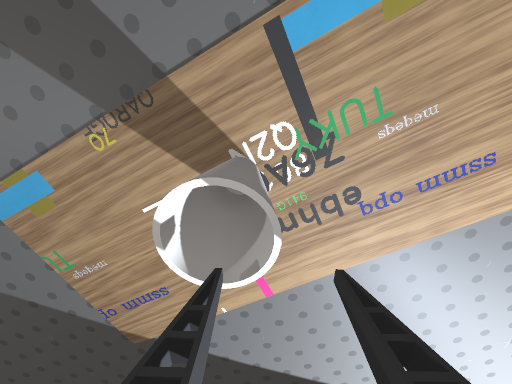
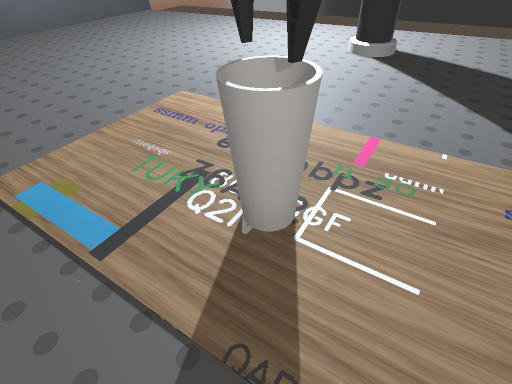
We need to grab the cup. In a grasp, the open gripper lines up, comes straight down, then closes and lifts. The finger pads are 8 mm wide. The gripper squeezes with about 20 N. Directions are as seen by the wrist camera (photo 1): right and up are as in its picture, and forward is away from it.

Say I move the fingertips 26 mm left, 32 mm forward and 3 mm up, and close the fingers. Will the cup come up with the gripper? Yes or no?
No
